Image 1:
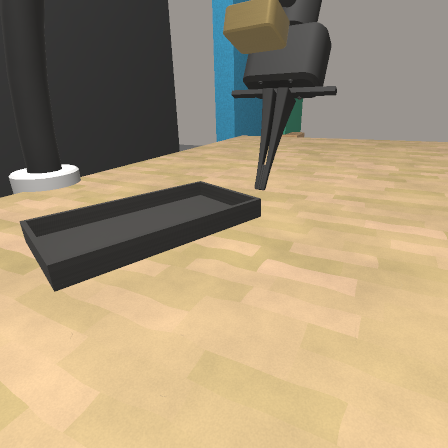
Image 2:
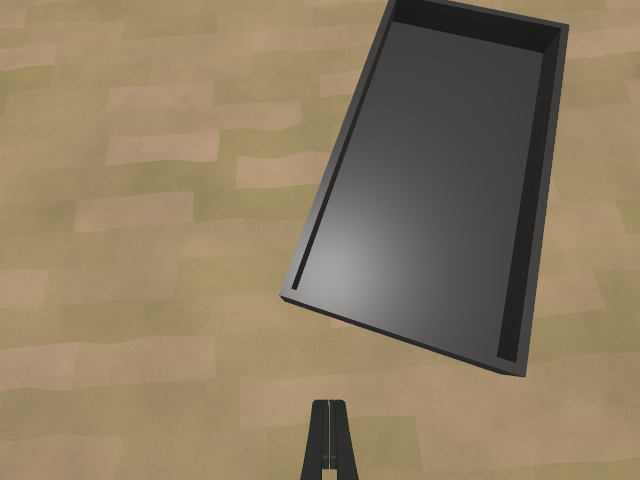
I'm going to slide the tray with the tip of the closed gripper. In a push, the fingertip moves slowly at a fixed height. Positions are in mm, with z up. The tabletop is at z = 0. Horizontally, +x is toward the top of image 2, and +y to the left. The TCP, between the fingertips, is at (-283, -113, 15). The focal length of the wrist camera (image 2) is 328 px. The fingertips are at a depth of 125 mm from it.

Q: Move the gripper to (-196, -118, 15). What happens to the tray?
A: It slides, and turns clockwise by about 15° (seen from above).

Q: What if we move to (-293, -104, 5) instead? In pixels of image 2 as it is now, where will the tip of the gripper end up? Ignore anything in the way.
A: (307, 428)

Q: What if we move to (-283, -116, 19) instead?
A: (338, 405)

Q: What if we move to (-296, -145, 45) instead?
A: (445, 474)
